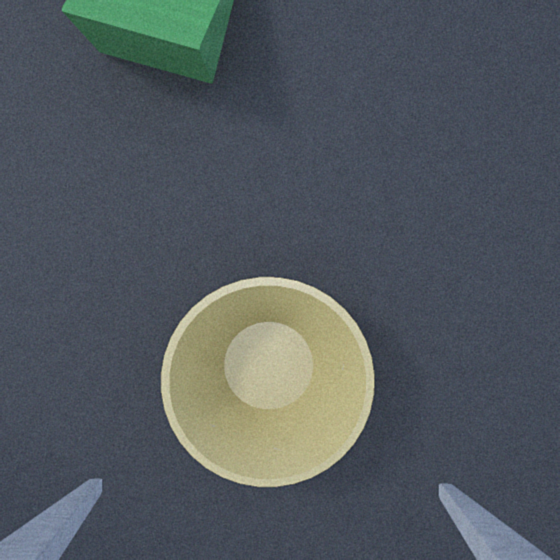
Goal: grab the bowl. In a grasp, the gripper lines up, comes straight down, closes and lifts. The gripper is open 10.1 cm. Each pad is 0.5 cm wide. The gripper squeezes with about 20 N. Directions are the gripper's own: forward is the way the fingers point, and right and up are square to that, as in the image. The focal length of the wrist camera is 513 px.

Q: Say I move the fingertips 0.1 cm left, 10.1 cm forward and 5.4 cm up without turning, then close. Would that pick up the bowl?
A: No
